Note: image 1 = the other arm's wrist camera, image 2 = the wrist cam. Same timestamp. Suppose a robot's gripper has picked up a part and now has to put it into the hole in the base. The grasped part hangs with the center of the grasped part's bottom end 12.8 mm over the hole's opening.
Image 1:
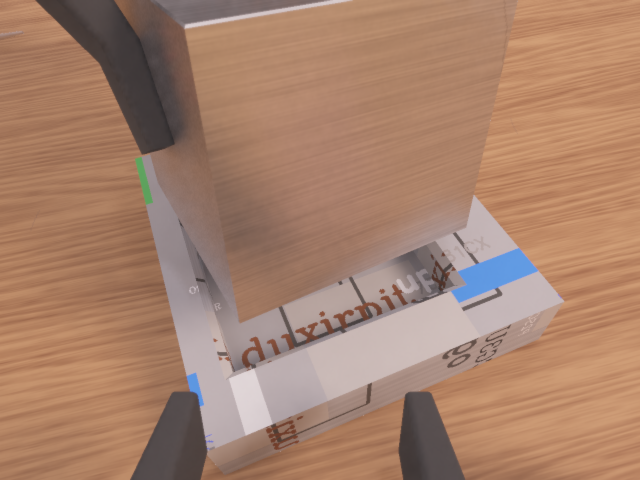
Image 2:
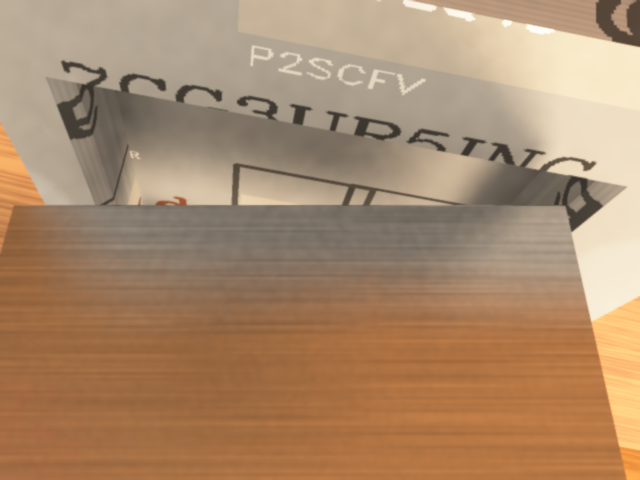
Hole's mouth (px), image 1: (305, 235)
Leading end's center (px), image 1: (301, 204)
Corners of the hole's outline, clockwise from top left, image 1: (178, 197), (357, 141), (455, 281), (231, 369)
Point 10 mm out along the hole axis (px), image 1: (302, 212)
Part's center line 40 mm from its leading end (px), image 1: (293, 47)
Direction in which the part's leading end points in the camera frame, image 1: [0.02, 0.77, 0.64]
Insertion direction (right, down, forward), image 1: [0.05, 0.62, 0.79]
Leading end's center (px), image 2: (297, 323)
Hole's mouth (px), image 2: (310, 241)
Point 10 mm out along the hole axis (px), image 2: (300, 304)
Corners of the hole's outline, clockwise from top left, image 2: (68, 91), (601, 191), (445, 325), (131, 271)
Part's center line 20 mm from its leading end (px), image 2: (294, 465)
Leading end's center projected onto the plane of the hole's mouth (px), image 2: (309, 240)
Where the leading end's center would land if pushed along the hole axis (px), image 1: (304, 235)
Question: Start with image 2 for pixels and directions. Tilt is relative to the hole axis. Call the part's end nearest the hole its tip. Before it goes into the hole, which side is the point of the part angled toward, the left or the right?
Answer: It's angled toward the left.
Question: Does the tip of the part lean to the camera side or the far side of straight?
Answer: It leans to the far side, by 10°.
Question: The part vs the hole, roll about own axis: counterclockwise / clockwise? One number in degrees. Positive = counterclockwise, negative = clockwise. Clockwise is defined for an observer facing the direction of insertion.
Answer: 8
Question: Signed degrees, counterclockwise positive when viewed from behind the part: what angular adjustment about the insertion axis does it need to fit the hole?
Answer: -8
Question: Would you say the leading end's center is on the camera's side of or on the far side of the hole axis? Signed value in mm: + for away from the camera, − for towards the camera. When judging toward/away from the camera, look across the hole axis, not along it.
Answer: -0.2
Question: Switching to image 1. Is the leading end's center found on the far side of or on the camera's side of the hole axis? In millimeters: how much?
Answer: Far side, 0.1 mm
